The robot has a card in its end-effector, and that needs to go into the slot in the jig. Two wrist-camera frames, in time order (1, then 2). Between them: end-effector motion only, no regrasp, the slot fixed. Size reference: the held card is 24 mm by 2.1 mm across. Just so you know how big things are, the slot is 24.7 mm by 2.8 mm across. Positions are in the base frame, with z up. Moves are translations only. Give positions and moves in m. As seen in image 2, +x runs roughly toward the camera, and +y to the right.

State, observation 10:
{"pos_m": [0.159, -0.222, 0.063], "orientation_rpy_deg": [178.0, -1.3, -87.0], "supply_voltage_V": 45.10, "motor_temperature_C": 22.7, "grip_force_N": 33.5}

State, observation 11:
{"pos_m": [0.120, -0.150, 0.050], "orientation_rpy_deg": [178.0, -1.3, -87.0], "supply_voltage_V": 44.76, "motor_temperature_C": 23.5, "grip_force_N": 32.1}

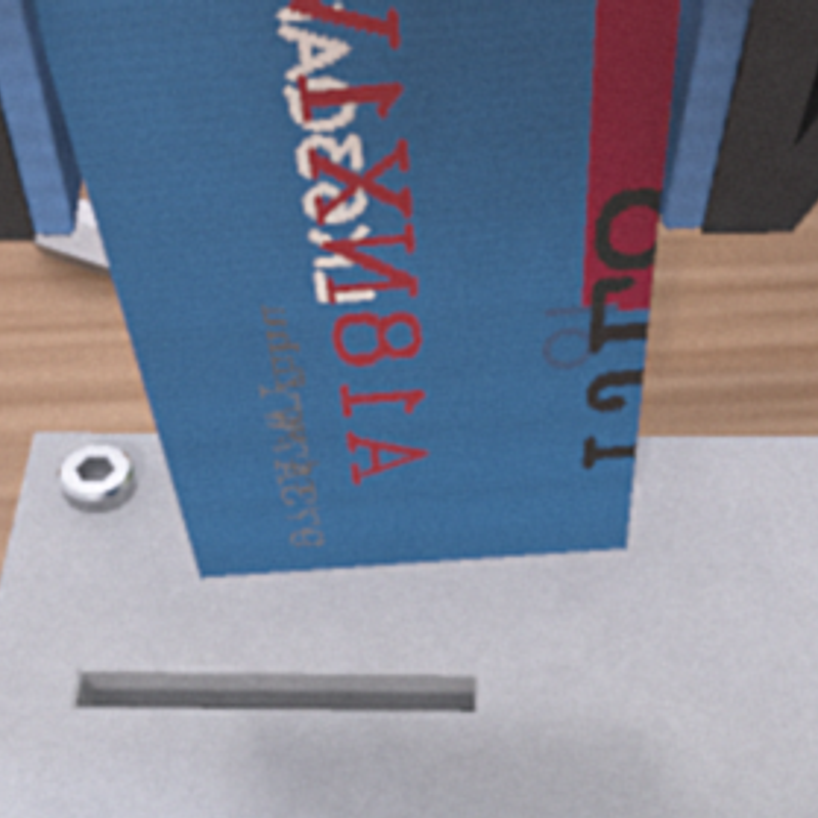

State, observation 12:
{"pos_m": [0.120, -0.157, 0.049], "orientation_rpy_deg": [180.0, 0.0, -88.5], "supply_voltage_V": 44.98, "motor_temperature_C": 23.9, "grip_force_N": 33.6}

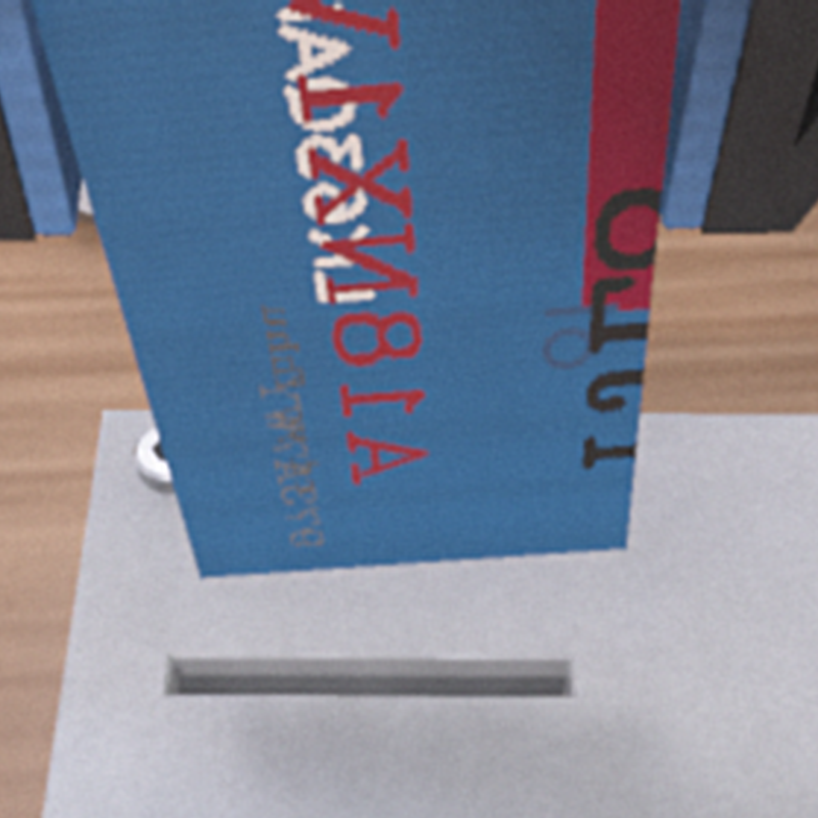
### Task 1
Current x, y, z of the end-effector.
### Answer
[0.120, -0.157, 0.049]
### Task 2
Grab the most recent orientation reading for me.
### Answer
[180.0, 0.0, -88.5]
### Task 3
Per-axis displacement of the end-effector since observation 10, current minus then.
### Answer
[-0.039, 0.065, -0.014]
